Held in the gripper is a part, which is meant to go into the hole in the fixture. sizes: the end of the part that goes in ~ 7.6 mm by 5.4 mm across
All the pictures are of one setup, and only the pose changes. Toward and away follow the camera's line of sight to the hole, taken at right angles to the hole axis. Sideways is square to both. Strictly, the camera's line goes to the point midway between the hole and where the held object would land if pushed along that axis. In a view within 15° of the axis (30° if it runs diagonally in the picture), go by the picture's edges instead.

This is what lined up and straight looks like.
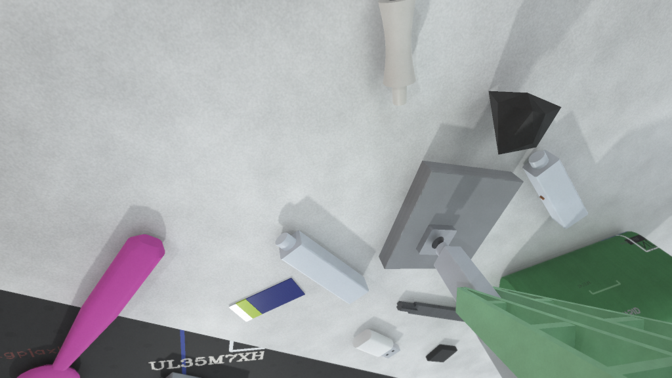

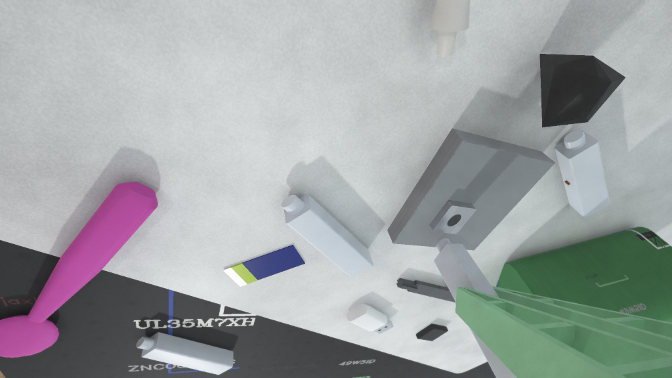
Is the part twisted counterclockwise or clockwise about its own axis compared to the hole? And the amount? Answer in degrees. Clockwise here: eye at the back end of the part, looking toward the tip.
Counterclockwise, 2 degrees
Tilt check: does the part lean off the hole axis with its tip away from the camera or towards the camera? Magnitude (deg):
Towards, 2 degrees
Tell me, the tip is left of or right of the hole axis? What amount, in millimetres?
Left, 10.0 mm
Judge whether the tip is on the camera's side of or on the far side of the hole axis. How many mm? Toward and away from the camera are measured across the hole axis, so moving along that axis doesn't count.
Far side, 8.1 mm
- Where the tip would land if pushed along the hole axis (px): [439, 239]

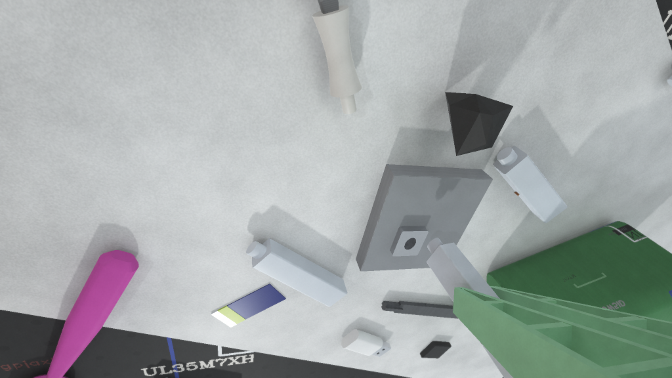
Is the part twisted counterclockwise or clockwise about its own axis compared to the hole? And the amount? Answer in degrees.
Clockwise, 4 degrees
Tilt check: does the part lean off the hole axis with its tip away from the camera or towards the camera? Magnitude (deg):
Towards, 14 degrees
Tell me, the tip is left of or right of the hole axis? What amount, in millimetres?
Right, 9.3 mm
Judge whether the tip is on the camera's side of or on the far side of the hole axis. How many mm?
Camera's side, 1.9 mm
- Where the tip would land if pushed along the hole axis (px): [425, 232]

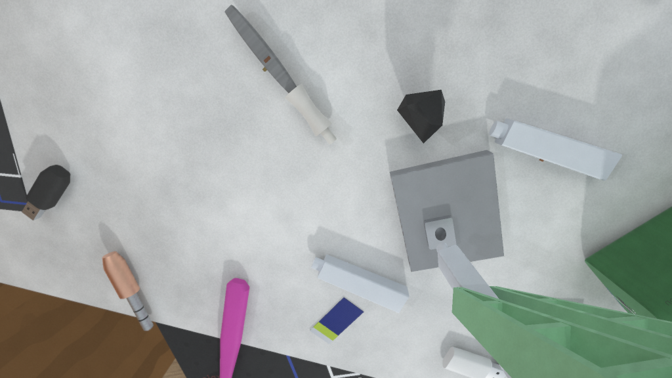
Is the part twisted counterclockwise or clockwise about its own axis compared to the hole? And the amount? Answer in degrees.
Counterclockwise, 1 degree
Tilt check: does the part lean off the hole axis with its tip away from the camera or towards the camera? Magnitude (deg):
Towards, 23 degrees
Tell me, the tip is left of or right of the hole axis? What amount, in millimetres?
Left, 2.6 mm
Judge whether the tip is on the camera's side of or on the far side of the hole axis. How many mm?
Camera's side, 3.9 mm
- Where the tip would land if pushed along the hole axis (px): [433, 230]

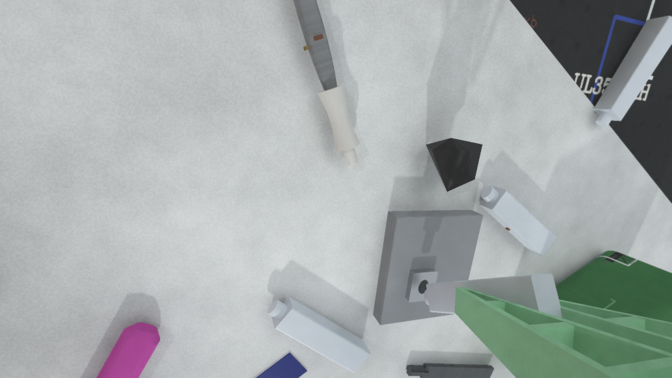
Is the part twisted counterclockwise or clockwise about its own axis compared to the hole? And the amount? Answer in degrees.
Clockwise, 4 degrees
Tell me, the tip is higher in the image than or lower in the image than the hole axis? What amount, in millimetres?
Lower, 2.0 mm
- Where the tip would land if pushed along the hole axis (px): [420, 289]

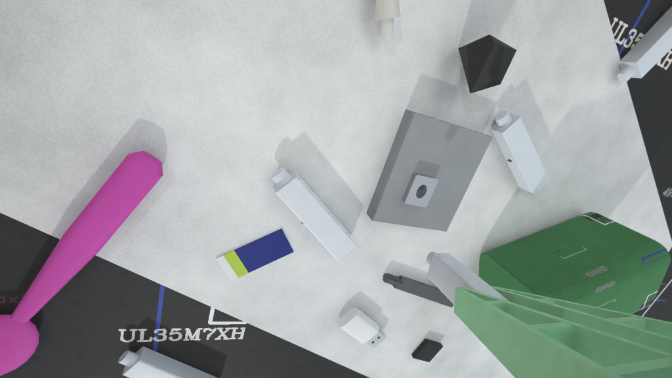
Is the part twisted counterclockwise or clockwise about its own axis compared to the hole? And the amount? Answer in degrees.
Counterclockwise, 6 degrees
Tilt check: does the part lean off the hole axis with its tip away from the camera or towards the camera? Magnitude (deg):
Towards, 1 degree
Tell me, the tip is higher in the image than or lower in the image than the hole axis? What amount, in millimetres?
Lower, 21.1 mm
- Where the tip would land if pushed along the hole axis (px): [406, 231]

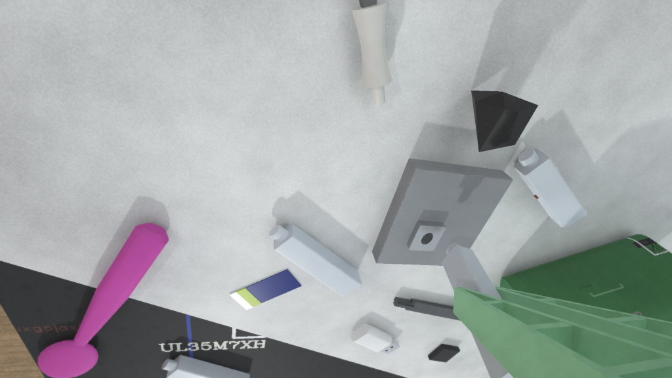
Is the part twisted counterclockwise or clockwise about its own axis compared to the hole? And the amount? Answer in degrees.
Clockwise, 9 degrees
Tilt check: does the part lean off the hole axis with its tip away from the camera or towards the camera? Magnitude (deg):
Away, 4 degrees
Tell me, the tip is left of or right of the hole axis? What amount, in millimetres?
Right, 8.1 mm
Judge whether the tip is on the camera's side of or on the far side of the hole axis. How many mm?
Far side, 5.2 mm
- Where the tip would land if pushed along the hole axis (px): [445, 236]

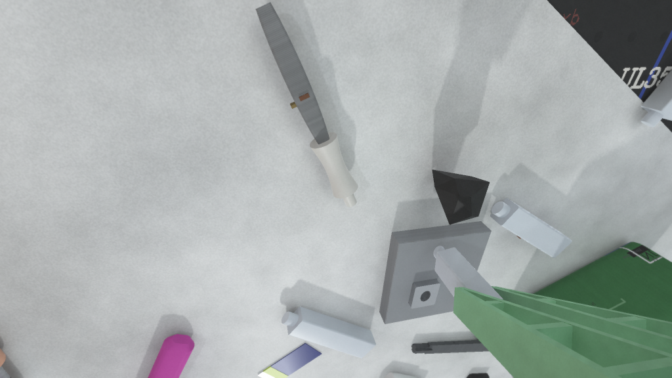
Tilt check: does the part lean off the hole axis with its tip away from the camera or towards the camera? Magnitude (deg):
Towards, 2 degrees
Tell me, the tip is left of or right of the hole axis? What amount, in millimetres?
Right, 18.2 mm
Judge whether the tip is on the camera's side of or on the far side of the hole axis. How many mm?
Camera's side, 27.2 mm
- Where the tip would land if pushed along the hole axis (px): [436, 249]
